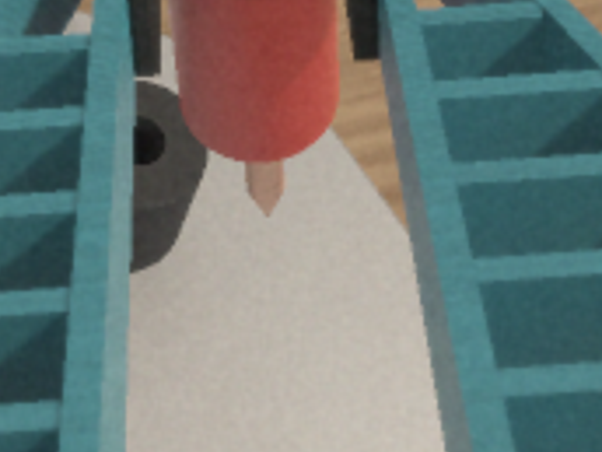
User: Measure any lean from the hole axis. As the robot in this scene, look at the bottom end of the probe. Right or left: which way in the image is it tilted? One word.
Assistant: right
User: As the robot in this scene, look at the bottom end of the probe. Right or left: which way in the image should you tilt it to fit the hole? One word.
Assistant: left
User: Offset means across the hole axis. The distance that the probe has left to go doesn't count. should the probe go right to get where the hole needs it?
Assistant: no
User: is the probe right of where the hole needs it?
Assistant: yes
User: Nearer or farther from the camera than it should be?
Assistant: nearer
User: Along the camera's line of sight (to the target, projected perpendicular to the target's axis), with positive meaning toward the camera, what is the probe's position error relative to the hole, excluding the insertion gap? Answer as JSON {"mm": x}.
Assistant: {"mm": 5.7}
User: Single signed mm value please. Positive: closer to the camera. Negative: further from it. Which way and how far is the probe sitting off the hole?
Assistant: 5.7
